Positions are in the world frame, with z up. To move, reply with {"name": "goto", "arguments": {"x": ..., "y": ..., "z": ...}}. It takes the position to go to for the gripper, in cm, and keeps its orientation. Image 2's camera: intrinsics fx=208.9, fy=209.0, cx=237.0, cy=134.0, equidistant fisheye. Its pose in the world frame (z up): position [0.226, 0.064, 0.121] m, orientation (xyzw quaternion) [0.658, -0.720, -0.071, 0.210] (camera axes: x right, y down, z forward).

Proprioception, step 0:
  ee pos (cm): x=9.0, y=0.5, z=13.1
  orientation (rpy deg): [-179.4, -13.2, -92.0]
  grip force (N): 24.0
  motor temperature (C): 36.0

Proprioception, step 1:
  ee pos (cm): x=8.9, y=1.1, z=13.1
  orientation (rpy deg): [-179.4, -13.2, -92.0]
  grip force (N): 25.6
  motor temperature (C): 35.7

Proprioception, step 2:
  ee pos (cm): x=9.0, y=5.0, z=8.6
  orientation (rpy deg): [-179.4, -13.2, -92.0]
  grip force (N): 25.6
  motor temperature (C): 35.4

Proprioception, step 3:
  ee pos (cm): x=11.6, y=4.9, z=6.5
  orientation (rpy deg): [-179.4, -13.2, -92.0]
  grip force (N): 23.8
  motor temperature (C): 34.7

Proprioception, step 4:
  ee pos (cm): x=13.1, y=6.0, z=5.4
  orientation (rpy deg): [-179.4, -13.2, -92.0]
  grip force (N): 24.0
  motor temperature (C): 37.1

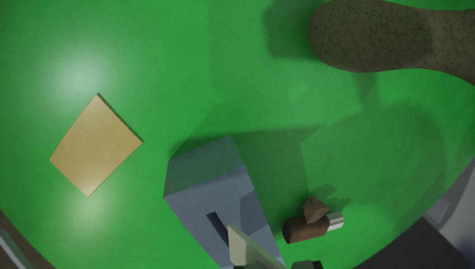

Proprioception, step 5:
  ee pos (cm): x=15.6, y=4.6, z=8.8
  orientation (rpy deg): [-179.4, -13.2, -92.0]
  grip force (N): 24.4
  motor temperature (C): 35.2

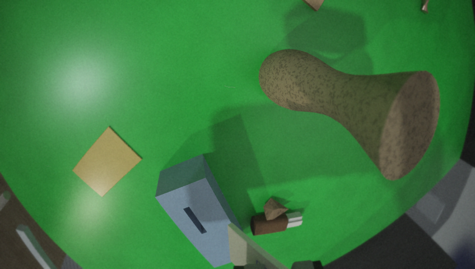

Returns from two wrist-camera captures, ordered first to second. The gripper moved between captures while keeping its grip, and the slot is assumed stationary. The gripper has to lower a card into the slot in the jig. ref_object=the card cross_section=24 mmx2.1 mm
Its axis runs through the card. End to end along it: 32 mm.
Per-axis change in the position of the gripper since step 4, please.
x=2.5, y=-1.4, z=3.4
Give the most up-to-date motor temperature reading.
35.2 C
